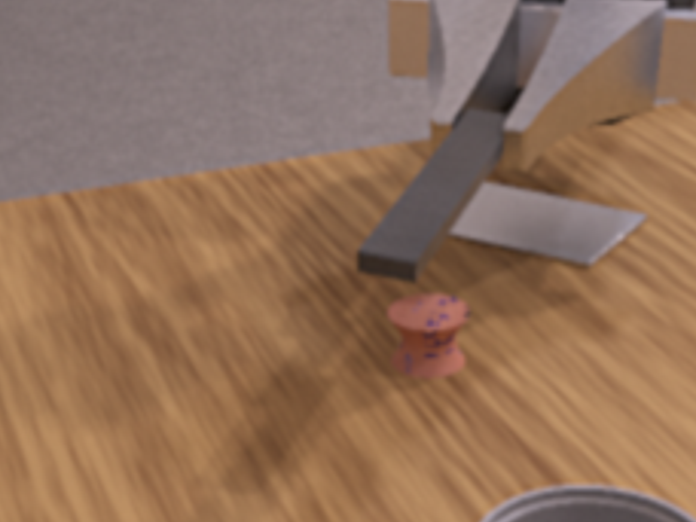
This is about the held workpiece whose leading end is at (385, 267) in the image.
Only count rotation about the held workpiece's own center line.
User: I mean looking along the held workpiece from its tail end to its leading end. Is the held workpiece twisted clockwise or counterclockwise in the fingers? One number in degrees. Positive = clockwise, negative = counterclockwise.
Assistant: -4.3
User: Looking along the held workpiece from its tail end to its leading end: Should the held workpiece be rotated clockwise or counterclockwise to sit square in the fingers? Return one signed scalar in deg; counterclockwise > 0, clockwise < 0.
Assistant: -4.3
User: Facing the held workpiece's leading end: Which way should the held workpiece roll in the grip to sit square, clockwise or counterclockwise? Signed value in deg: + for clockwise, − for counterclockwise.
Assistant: -4.3
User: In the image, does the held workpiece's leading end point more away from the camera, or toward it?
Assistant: toward
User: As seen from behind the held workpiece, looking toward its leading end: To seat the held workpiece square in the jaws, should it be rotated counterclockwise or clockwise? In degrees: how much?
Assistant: clockwise, 4.3°
